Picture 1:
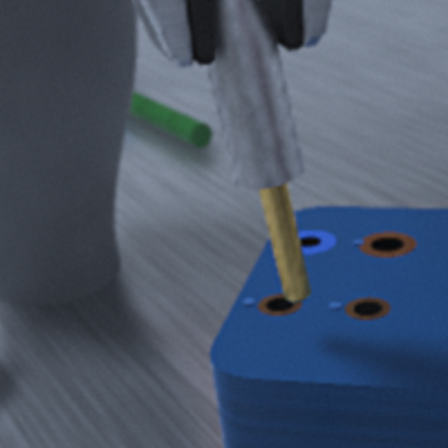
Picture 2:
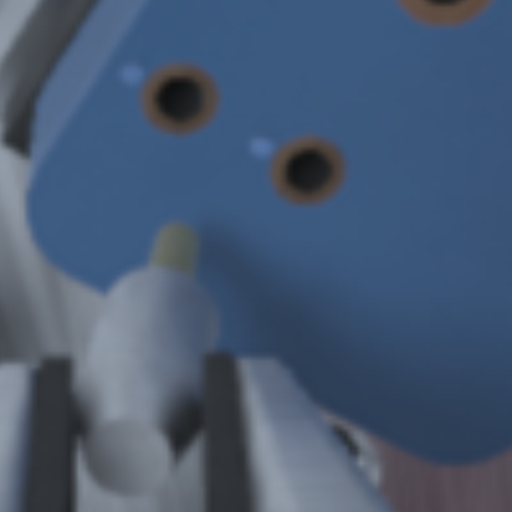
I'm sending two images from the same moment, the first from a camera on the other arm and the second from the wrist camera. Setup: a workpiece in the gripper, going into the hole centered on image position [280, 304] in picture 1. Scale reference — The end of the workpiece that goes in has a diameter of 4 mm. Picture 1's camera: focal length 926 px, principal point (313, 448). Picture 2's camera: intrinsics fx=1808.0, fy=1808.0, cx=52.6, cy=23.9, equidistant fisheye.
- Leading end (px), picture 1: (299, 298)
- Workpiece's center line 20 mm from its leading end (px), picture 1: (267, 162)
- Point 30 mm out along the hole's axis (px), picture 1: (262, 112)
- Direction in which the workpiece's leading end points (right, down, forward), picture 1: [0.20, 0.81, 0.54]
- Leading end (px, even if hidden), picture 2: (178, 241)
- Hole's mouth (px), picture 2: (179, 98)
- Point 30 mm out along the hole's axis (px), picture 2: (191, 255)
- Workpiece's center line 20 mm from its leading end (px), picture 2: (157, 331)
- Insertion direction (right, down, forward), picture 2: [0.04, -0.36, 0.93]
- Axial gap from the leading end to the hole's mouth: 7 mm
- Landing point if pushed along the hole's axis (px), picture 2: (176, 207)
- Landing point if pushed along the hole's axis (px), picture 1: (302, 337)
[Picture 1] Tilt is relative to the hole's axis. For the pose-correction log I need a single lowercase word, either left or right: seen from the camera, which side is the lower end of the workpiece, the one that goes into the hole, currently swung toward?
right
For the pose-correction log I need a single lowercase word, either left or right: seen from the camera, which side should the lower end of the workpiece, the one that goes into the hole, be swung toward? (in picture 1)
left
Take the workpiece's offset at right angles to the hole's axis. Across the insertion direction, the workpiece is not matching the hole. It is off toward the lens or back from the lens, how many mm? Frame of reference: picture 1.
Toward the lens, 11 mm.
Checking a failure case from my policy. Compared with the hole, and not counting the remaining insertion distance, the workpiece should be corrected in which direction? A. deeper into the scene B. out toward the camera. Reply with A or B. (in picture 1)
A
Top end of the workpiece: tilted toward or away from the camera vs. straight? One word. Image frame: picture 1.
away
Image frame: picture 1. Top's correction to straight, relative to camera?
4° toward the camera.
